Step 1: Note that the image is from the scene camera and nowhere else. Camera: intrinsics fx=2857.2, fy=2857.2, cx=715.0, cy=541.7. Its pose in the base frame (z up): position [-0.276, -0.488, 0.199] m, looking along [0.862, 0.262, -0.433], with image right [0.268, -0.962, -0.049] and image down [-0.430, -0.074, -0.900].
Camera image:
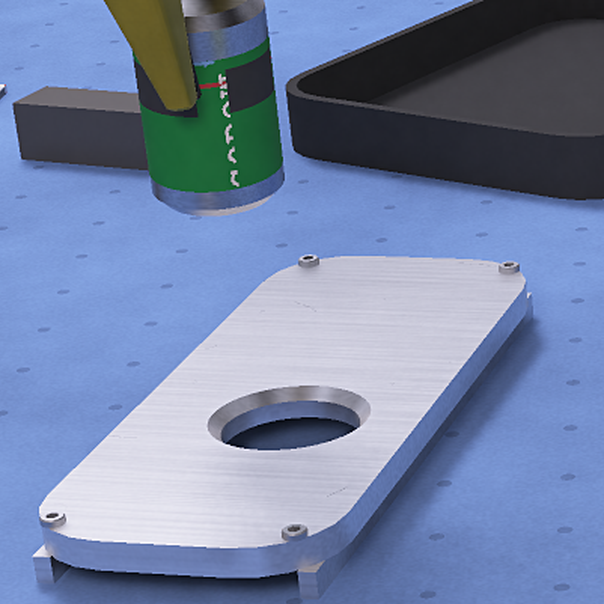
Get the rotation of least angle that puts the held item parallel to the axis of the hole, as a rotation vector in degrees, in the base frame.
[-3, 5, 0]

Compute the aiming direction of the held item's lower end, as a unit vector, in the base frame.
[0.08, 0.04, -1.00]

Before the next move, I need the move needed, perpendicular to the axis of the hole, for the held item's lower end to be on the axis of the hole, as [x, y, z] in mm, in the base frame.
[-7.5, -11.4, 0.0]

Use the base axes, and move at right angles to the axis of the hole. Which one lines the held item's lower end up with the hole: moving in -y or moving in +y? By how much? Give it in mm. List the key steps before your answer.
Move right ≈ 6.9 mm, along [0.44, -0.90, 0.00]
Move away from the camera ≈ -11.8 mm, along [0.90, 0.44, 0.00]
y: 6.9 × -0.9 + -11.8 × 0.44 = -11.4 mm
Answer: -y, 11.4 mm

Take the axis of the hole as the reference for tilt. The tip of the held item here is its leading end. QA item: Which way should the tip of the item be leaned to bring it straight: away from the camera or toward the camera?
The tip should be leaned 5° toward the camera.

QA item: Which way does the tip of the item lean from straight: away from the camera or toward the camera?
The tip leans 5° away from the camera.

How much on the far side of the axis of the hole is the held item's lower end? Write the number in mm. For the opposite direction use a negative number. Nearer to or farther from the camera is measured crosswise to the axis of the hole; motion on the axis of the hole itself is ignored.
11.8

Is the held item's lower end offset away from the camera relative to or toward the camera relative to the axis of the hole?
Away
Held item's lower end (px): [219, 193]
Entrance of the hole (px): [289, 417]
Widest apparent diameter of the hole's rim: 141 px
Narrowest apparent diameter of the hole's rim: 53 px
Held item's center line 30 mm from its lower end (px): [198, 24]
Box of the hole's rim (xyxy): [219, 390, 359, 445]
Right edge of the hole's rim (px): [358, 409]
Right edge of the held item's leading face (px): [273, 188]
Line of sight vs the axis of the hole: 68°
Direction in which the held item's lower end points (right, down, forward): [0.03, 0.86, 0.51]
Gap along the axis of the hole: 36.9 mm
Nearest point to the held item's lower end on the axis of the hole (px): [263, 211]
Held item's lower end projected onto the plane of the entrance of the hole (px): [246, 396]
